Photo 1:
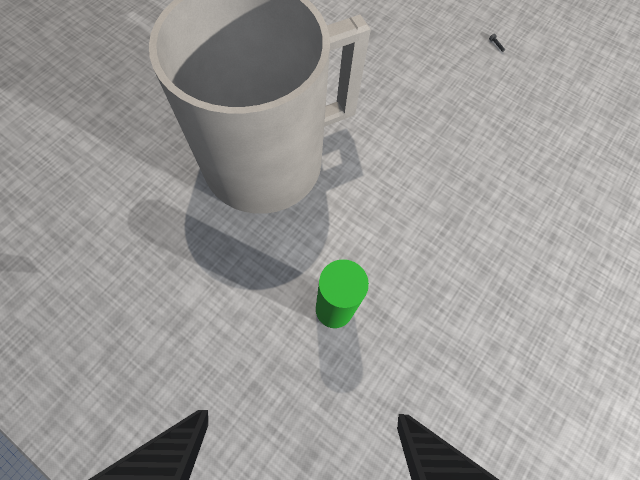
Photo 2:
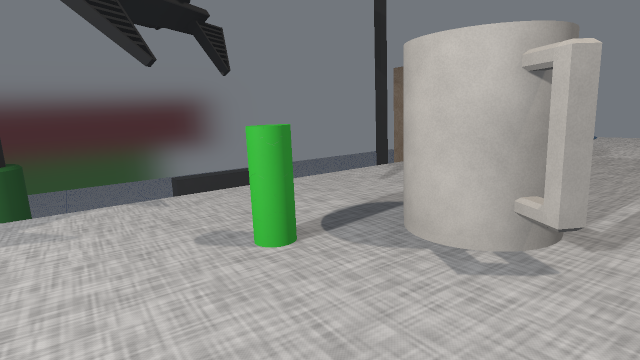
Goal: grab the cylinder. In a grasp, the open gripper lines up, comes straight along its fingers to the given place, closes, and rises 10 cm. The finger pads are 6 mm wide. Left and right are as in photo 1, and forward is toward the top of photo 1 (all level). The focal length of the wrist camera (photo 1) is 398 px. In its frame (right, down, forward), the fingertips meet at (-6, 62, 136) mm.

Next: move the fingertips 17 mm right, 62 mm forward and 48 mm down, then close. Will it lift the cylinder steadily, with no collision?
Yes

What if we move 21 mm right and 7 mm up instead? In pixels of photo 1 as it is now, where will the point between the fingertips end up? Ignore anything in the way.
(369, 420)
